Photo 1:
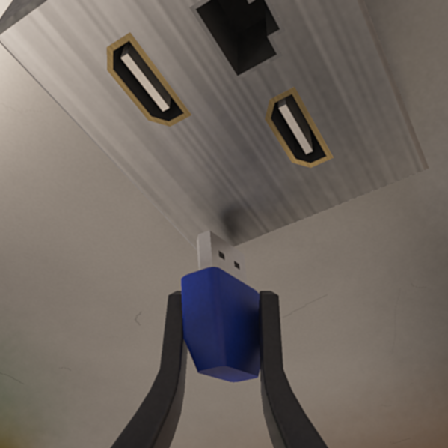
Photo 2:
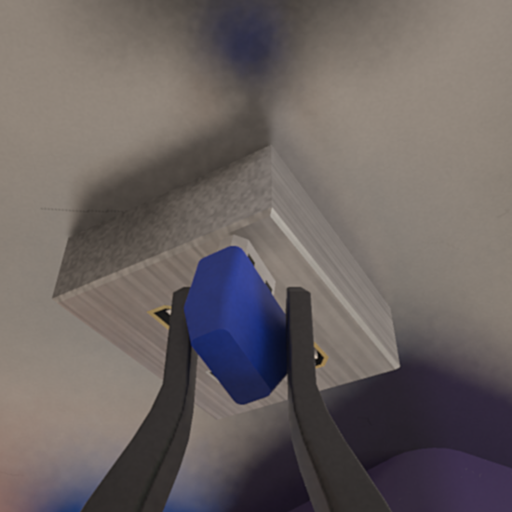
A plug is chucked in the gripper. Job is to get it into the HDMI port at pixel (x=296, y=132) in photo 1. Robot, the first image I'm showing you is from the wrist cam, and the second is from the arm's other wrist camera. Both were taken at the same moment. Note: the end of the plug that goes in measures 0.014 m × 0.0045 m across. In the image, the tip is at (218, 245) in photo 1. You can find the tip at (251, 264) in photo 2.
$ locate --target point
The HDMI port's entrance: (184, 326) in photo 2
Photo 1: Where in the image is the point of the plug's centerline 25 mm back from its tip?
(228, 362)
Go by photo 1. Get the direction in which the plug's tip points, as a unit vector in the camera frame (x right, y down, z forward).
[-0.09, -0.90, 0.42]
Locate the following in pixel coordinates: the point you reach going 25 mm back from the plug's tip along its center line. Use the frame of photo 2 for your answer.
(233, 357)
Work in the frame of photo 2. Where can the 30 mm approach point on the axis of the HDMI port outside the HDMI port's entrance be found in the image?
(171, 463)
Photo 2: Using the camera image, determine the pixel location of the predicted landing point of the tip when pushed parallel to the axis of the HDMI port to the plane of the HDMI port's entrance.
(251, 248)
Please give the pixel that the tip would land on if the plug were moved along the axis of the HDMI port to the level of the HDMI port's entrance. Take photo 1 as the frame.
(219, 231)
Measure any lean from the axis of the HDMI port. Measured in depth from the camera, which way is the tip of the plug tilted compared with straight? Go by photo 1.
Toward the camera
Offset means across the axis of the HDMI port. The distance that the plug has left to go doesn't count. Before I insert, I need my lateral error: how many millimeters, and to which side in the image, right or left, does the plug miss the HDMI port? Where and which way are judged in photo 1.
15.7 mm, left
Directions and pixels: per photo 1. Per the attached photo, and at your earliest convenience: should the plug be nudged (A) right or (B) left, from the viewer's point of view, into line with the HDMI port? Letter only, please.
A
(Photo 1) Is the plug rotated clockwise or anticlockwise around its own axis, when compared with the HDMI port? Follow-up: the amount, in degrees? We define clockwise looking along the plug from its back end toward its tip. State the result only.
0 deg
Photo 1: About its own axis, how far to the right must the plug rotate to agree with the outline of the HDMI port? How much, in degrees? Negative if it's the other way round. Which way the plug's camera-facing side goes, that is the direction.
0
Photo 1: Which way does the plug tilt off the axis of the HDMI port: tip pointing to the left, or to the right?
Left
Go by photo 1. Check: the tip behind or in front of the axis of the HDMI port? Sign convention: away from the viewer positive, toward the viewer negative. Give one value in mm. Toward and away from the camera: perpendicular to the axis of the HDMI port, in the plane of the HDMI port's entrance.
24.3
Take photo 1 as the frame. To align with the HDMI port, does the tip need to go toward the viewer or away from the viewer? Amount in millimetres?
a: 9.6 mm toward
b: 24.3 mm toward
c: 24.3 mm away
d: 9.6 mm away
b
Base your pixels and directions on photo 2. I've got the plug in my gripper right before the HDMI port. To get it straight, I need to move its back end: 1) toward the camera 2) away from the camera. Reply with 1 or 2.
2
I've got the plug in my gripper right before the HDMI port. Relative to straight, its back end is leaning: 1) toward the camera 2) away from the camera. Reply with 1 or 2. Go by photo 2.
1
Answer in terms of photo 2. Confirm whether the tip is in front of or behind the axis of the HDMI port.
In front
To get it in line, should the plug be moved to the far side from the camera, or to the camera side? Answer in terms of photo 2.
To the far side from the camera, 26.2 mm.
